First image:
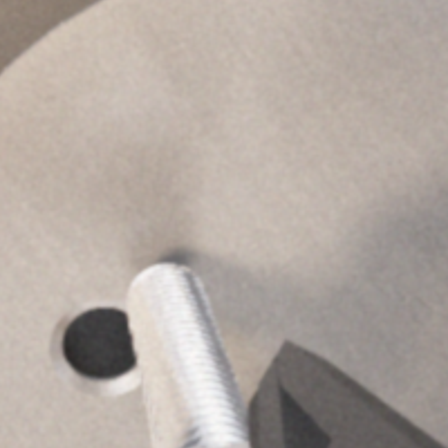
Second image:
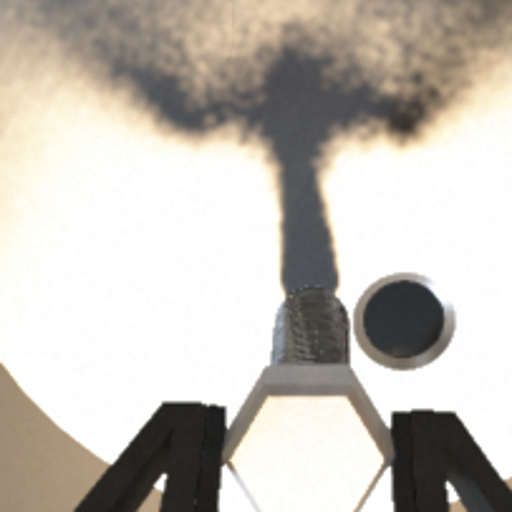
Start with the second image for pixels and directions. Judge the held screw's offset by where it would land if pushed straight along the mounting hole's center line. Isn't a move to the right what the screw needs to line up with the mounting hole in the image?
Yes

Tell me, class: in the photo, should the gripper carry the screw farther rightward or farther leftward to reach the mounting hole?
It should carry it farther rightward.

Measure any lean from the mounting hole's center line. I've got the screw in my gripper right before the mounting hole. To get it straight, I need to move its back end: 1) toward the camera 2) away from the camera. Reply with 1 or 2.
2

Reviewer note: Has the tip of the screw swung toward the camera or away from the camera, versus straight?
The tip has swung 2.9° away from the camera.

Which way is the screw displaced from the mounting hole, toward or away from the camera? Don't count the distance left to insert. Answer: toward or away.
toward

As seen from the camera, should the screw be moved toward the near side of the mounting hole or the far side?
far
